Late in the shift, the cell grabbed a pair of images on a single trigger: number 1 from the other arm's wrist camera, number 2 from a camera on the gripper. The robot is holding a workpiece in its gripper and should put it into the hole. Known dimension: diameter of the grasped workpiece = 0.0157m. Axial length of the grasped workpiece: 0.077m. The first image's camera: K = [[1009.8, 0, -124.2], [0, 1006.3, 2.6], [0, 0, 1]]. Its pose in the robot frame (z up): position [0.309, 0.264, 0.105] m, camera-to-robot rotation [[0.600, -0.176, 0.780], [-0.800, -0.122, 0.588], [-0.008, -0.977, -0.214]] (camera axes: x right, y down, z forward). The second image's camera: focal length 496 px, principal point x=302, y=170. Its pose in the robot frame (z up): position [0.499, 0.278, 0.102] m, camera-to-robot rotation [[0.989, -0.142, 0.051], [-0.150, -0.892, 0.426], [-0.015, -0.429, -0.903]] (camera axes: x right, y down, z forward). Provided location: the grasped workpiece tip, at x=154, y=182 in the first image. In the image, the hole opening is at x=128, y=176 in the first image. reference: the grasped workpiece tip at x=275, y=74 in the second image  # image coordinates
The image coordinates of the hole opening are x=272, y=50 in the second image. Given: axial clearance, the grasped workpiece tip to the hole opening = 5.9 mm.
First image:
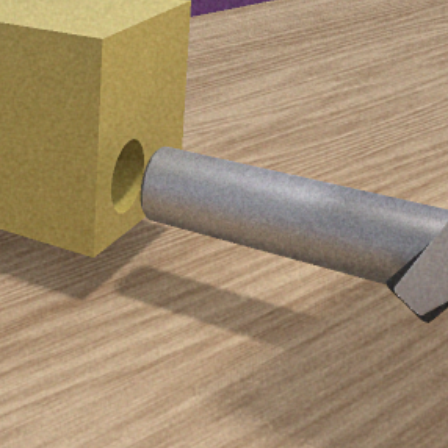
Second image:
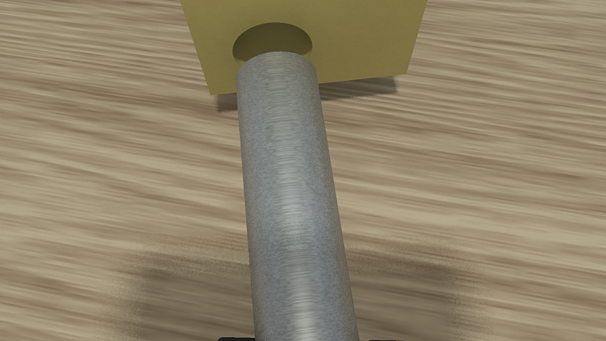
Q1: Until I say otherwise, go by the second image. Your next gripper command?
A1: It's lined up and straight, so guide it straight in.
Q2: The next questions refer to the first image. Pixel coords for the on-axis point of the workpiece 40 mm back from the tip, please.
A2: x=360, y=233
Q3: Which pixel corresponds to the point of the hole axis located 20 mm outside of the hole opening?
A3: x=221, y=199
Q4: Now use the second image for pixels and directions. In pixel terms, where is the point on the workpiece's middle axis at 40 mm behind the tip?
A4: x=299, y=277
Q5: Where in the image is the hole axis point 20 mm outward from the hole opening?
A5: x=282, y=137
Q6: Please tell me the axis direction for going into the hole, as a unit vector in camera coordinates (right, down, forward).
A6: [-0.12, -0.90, 0.43]
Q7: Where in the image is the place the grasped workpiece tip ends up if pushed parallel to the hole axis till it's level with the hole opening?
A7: x=272, y=50
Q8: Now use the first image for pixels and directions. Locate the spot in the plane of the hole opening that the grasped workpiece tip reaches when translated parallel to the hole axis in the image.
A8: x=128, y=175
